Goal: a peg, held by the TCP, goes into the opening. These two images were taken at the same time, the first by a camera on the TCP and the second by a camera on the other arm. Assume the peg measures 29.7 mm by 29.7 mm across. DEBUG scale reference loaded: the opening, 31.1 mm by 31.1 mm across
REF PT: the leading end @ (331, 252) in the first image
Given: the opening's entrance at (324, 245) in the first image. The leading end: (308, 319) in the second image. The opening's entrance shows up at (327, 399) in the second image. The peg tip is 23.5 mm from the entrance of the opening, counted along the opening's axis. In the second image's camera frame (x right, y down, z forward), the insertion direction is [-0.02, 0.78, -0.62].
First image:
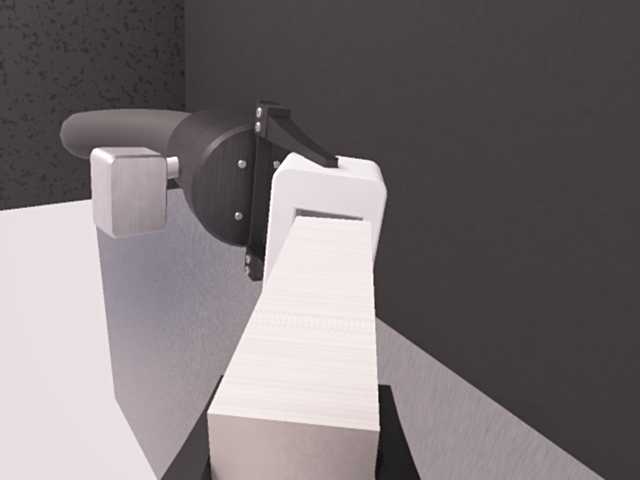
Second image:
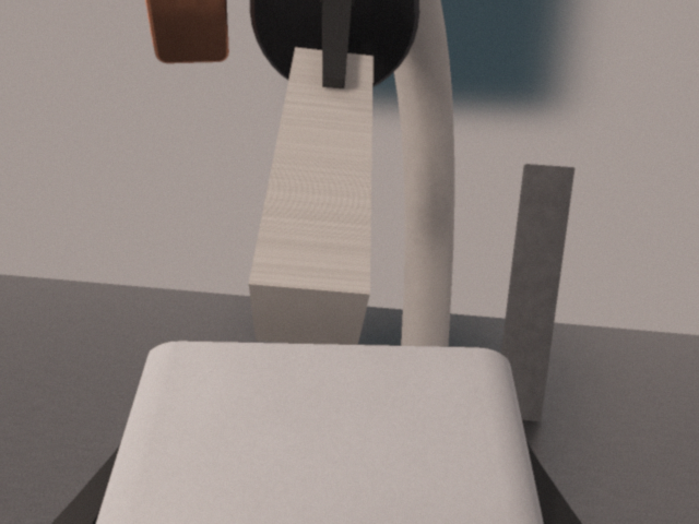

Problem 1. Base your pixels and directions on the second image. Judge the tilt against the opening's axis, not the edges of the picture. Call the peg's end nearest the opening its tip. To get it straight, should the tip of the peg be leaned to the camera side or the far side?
Lean it 2° to the camera side.

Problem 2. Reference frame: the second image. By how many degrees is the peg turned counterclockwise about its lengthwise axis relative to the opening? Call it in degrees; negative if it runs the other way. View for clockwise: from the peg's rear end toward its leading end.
5

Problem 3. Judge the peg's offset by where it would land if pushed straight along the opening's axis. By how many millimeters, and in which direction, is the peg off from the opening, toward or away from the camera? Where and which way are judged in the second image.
3.6 mm away from the camera

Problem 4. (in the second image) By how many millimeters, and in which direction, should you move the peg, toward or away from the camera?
3.6 mm toward the camera

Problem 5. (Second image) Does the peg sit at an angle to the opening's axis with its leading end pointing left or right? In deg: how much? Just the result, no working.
Left, 1°

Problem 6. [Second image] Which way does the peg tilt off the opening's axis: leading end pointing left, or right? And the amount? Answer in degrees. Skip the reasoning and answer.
Left, 1°
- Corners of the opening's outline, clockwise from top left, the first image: (295, 209), (363, 218), (352, 279), (288, 270)
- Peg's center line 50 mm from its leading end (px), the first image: (320, 316)
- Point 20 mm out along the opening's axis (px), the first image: (322, 262)
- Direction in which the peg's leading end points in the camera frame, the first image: [0.09, -0.36, 0.93]
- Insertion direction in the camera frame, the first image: [0.07, -0.35, 0.93]
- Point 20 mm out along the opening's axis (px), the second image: (331, 324)
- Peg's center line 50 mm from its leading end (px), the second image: (321, 188)
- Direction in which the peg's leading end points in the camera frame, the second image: [-0.04, 0.80, -0.60]
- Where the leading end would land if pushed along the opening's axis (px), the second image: (301, 403)
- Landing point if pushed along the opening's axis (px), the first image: (333, 233)
